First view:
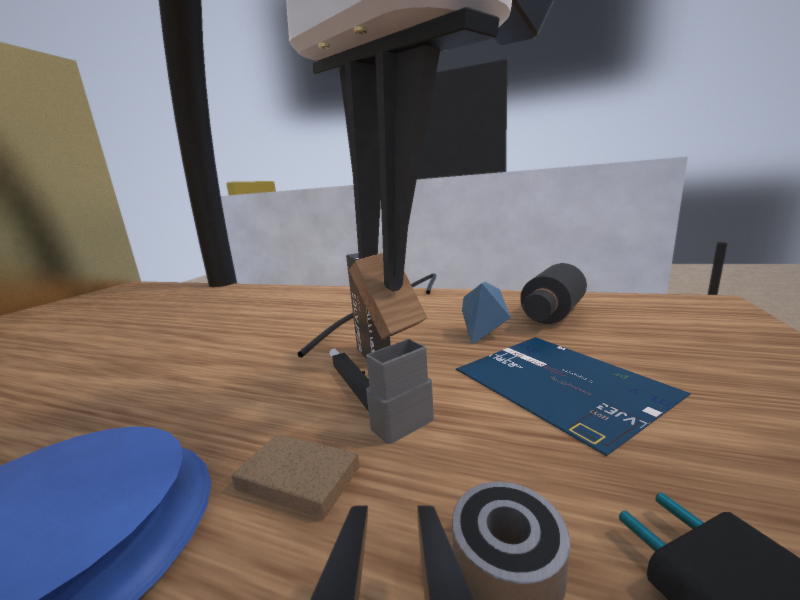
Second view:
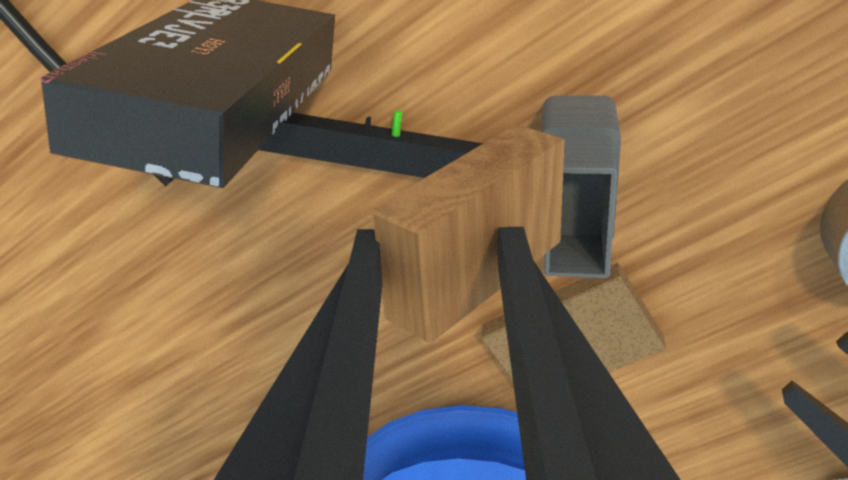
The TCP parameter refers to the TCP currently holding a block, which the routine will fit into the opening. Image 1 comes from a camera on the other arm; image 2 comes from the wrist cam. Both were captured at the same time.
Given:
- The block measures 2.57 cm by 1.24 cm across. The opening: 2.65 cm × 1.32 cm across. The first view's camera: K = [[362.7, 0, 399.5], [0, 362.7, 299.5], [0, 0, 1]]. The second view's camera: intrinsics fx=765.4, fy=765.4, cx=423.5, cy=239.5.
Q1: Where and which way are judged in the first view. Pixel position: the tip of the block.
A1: [405, 329]

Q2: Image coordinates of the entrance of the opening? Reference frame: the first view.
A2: [396, 350]

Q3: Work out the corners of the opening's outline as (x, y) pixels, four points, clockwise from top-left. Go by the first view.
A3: [368, 354], [408, 339], [423, 346], [382, 363]

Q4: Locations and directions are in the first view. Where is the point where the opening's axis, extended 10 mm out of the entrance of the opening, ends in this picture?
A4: [394, 332]

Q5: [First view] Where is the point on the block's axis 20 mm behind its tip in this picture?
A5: [389, 297]

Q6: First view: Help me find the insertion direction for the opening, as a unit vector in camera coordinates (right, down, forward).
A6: [0.07, 0.95, 0.30]

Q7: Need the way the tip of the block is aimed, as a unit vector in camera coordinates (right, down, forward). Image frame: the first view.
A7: [0.44, 0.89, -0.15]

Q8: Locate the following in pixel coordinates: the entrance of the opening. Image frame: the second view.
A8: [579, 225]

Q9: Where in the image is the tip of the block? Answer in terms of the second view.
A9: [540, 183]

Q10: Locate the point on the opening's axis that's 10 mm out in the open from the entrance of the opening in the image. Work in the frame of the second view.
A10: [579, 246]

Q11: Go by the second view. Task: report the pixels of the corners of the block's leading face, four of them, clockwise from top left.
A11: [519, 126], [563, 139], [559, 237], [519, 221]

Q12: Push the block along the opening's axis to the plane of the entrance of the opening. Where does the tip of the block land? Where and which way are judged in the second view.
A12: [540, 173]

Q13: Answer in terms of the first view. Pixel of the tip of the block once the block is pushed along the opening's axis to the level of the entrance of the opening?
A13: [405, 338]

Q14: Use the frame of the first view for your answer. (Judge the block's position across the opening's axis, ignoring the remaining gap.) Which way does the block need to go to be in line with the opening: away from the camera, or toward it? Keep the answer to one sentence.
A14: It needs to go toward the camera.

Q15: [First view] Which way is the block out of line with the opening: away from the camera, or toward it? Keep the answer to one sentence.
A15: It is out of line away from the camera.

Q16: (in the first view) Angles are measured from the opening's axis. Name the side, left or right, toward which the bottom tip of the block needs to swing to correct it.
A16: left

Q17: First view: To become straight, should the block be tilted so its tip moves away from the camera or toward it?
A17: It should be tilted so its tip moves away from the camera.

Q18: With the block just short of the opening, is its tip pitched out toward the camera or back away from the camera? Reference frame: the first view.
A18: Out toward the camera

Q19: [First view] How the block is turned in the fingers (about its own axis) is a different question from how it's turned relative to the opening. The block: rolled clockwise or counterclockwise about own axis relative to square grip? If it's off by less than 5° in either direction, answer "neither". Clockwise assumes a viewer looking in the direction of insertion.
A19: neither

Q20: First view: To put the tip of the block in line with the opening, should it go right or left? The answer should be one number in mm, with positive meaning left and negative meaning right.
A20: 5.7

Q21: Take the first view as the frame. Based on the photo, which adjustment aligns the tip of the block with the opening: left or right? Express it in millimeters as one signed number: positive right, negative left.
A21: -5.7

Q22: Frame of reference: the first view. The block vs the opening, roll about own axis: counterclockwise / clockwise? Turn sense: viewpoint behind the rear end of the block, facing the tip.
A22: clockwise

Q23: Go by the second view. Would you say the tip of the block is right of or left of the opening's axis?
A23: left
